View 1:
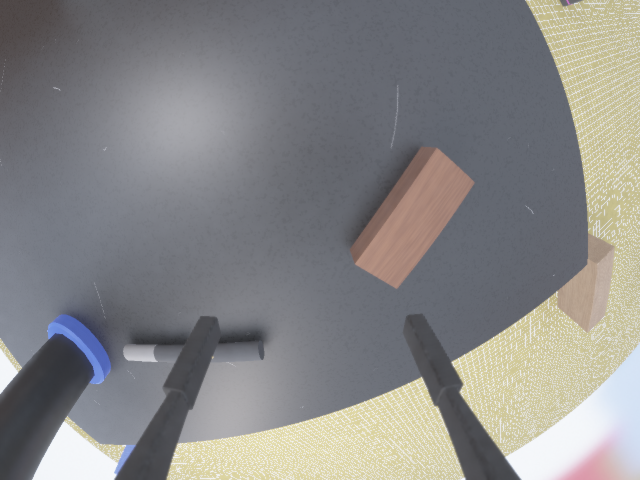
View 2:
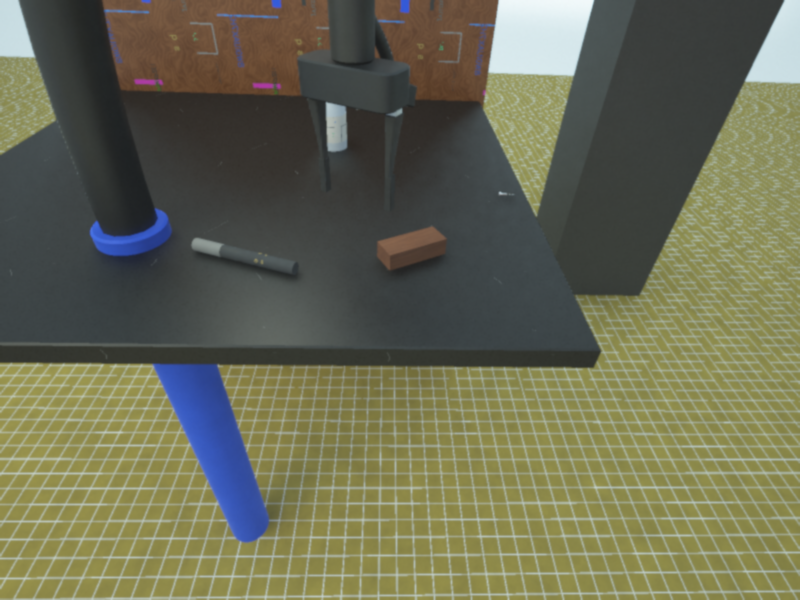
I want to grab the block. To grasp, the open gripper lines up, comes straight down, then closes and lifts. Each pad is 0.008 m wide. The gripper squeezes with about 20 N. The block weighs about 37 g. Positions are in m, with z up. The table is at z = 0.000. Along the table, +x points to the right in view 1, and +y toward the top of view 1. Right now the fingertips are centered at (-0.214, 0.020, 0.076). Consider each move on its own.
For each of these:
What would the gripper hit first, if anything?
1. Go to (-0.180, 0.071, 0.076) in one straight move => Nothing
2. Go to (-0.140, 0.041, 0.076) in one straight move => Nothing
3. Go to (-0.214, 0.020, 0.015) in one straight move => The block
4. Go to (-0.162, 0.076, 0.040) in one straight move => Nothing
